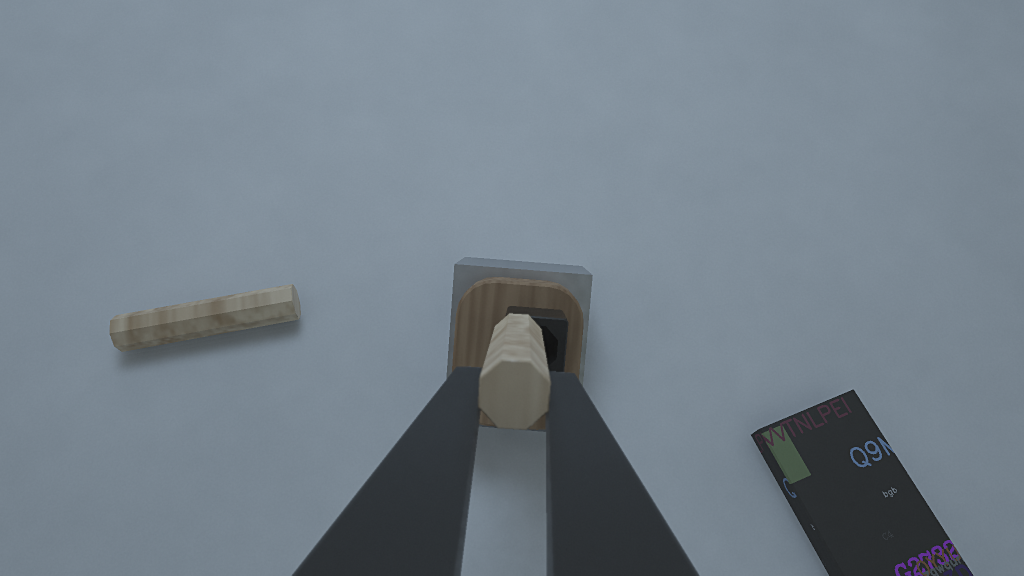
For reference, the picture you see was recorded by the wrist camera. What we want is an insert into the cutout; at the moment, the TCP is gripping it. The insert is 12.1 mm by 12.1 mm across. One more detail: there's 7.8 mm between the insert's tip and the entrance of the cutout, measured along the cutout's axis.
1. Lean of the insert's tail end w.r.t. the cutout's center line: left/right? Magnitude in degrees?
0°

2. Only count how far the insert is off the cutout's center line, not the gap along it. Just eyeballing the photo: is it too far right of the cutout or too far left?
It's too far left.

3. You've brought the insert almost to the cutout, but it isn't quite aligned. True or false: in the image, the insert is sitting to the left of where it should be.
True

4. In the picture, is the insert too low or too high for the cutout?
It's too high in the picture.

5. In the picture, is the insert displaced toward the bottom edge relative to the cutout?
No

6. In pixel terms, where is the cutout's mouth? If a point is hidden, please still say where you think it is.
[534, 348]

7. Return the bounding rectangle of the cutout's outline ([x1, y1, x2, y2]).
[511, 324, 557, 370]

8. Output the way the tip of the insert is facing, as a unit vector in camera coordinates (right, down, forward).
[0.02, -0.09, 1.00]

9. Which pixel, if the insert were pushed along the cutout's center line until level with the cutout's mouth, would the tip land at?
[517, 332]

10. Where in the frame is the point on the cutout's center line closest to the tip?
[535, 353]

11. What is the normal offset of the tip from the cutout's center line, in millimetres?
6.3
